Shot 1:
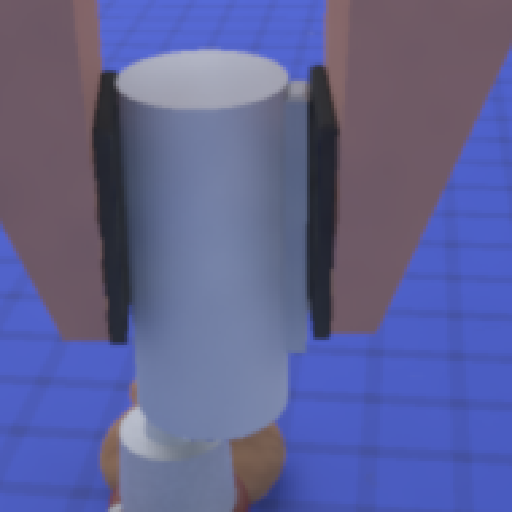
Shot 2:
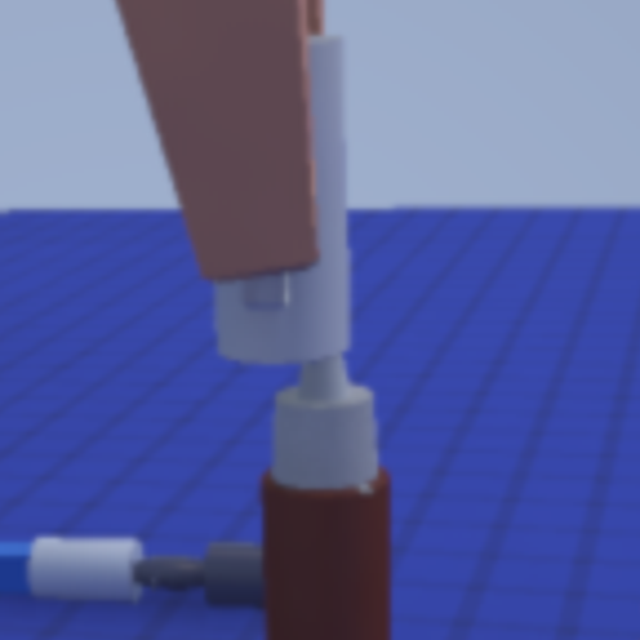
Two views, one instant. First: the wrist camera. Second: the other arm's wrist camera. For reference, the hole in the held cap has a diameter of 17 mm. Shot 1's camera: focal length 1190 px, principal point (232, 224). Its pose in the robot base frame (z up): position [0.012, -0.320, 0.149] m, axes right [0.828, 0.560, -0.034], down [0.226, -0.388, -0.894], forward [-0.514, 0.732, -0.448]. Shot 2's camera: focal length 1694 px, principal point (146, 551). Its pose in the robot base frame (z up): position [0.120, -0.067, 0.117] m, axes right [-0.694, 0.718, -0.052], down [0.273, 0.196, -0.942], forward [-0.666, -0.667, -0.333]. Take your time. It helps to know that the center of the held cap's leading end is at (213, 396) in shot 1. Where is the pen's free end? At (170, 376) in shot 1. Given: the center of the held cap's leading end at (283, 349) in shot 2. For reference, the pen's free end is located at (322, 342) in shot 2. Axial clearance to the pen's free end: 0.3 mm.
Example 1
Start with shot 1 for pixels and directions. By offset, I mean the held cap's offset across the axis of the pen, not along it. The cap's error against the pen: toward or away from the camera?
Toward
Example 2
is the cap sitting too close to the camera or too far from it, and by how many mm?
too close to the camera, 5.5 mm
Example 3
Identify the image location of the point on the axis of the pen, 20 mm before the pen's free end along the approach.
(160, 239)
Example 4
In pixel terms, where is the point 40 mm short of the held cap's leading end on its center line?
(203, 97)
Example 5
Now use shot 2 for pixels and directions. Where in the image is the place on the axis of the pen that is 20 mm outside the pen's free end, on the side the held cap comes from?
(320, 203)
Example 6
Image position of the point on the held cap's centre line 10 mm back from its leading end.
(281, 279)
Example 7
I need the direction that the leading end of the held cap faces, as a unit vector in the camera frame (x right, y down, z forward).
[0.06, 0.94, 0.34]
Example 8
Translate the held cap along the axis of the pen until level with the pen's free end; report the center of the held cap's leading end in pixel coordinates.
(283, 351)
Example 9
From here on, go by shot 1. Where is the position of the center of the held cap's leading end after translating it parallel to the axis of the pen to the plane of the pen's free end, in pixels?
(213, 398)
